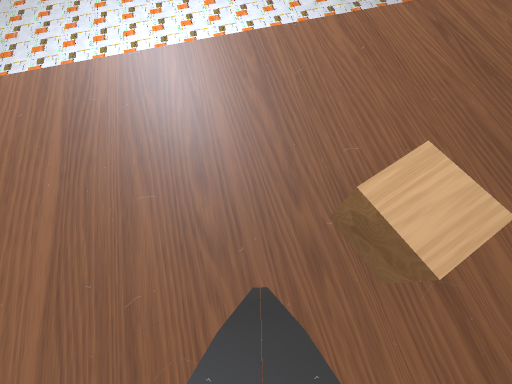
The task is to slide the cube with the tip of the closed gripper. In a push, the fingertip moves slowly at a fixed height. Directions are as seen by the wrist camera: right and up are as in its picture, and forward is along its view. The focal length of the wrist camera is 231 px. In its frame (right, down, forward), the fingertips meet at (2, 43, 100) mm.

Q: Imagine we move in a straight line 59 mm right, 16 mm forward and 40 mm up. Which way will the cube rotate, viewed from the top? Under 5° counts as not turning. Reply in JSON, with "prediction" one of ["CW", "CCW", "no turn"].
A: {"prediction": "CW"}

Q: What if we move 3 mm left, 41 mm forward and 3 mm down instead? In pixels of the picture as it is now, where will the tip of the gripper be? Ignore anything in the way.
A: (253, 266)

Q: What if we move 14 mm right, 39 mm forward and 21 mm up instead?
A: (283, 228)

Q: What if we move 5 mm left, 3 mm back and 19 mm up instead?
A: (249, 247)

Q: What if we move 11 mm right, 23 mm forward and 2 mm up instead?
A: (280, 267)

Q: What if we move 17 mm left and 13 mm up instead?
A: (221, 260)

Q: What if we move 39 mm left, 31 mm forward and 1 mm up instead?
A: (191, 266)
